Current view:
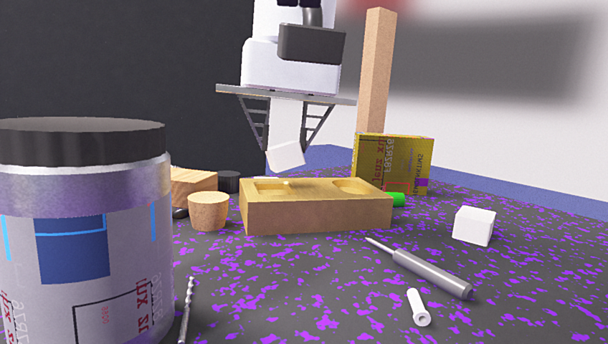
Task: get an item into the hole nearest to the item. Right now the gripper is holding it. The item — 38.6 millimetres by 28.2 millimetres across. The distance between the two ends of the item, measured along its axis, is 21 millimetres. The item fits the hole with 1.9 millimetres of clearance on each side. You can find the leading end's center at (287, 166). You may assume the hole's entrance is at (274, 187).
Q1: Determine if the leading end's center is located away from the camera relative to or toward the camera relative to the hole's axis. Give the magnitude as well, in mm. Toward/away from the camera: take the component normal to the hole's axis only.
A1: Hard to tell from this view: probably between 7.0 mm toward and 8.0 mm away. A closer look or another angle would help.

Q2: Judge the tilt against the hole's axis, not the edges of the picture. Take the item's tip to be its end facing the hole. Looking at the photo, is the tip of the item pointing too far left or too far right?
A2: It's pointing too far right.

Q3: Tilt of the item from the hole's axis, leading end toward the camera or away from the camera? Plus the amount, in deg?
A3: Toward, 4°

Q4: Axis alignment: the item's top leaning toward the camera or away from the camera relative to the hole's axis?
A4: Away

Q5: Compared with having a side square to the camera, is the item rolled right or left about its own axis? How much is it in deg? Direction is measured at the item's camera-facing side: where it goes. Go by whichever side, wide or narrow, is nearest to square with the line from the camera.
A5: Right, 9°

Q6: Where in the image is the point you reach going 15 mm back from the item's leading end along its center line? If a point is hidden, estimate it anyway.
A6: (282, 151)

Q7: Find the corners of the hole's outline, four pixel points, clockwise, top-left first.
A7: (254, 181), (286, 181), (297, 193), (261, 194)

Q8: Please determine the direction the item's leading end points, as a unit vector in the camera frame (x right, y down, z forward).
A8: [0.27, 0.95, 0.16]

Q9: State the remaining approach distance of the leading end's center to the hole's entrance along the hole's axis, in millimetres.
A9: 19.4 mm

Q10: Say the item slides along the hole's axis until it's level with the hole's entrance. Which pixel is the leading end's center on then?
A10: (286, 186)

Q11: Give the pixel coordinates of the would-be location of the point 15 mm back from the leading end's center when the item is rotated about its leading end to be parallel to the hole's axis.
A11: (288, 150)
